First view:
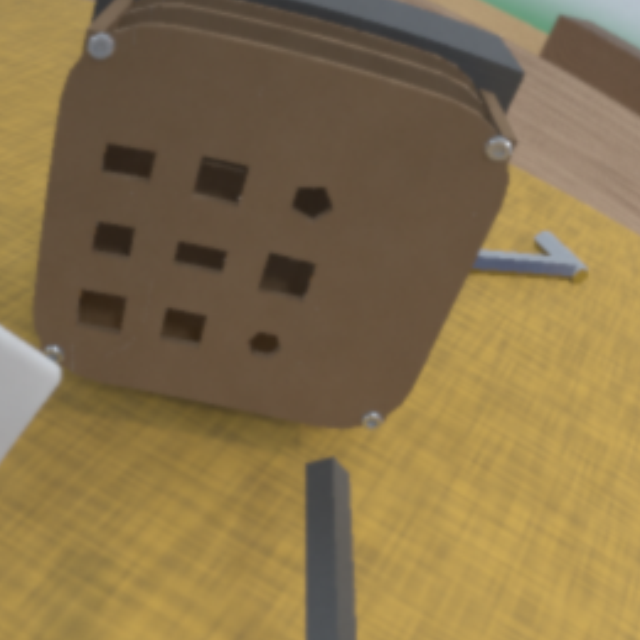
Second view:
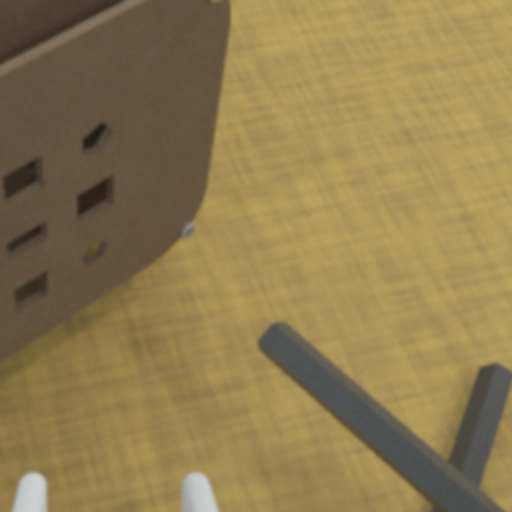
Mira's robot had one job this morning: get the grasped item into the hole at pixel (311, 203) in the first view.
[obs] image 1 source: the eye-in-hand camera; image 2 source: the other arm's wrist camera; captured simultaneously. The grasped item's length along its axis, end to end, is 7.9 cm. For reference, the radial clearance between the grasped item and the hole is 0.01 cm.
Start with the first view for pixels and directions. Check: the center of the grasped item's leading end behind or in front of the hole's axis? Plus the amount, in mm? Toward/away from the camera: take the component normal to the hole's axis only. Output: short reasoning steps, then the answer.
The first view: leading end at (325, 473), hole at (311, 203)
The second view: leading end at (270, 335), hole at (96, 140)
Let g be the gap along the axis, d the offset away from the first view's camera, and s the offset to the right in the first view
s ≈ 2.8 mm
In the first view it looks 44.6 mm out along the axis: 0.43 g + 0.91 d - 0.02 s = 44.6
In the second view it looks 50.1 mm out along the axis: 0.84 g + 0.52 d + 0.15 s = 50.1
Solving: g = 40.7 mm, d = 29.9 mm
=> 29.9 mm behind
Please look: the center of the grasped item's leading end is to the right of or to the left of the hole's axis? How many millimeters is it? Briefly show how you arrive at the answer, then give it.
Leading end at (325, 473), hole at (311, 203)
Gap along the axis ≈ 40.2 mm
Pushed straight in, it lands at (325, 339)
Its miss has a component of 14.8 px to the right
Scale that way ≈ 5.31 px/mm
Offset = 14.8 / 5.31 = 2.8 mm
=> 2.8 mm right
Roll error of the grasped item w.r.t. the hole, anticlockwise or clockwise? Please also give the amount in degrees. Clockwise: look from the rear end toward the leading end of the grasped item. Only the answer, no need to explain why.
17° anticlockwise
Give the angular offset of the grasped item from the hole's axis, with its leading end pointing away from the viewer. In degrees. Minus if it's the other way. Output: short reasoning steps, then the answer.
If it were straight, the grasped item would be seen about 43° from end-on
It's seen about 40° from end-on
Its rear end leans 43 - 40 = 3° toward the viewer, so its leading end points away from the viewer
=> 3
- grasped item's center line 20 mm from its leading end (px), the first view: (327, 558)
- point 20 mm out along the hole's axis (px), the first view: (310, 254)
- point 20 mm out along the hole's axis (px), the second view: (167, 204)
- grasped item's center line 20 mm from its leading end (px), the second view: (346, 402)
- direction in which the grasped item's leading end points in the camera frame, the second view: [-0.63, -0.61, 0.48]
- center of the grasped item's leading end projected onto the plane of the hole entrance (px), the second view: (136, 212)
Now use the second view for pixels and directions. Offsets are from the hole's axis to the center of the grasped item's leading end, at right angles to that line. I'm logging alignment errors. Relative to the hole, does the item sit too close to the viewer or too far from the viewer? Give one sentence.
It sits too far from the viewer.
